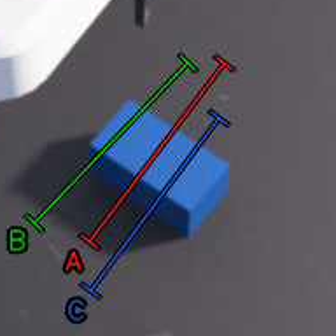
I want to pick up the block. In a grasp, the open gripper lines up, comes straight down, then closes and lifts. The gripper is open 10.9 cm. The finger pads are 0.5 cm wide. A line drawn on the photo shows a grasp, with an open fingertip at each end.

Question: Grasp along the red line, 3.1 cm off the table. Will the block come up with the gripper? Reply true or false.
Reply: false
